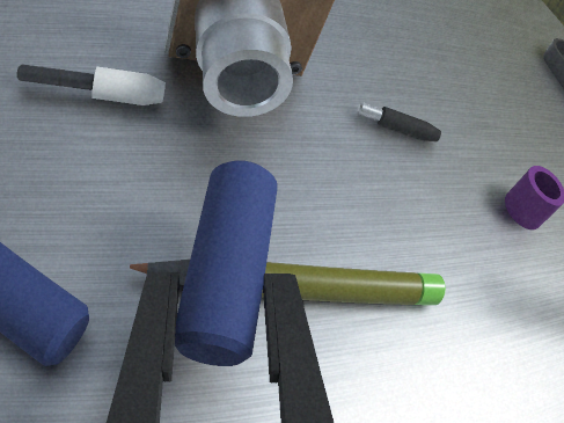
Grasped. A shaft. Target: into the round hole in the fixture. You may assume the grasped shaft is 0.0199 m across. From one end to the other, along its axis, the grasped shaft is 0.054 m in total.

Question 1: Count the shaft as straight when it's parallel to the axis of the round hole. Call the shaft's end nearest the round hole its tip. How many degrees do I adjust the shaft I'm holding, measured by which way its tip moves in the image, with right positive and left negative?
-13.1°
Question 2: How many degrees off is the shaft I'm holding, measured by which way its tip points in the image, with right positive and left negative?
13.1°
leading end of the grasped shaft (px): (244, 177)
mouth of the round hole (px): (248, 84)
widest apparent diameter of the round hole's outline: 62 px
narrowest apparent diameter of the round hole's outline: 45 px
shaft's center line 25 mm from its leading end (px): (230, 251)
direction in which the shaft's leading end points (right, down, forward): [0.17, -0.77, 0.62]
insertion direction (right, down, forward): [-0.06, -0.77, 0.63]
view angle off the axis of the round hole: 42.4°
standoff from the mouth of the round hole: 39.4 mm
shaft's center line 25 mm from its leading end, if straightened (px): (252, 251)
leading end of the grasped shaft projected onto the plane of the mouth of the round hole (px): (235, 86)
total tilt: 13.2°
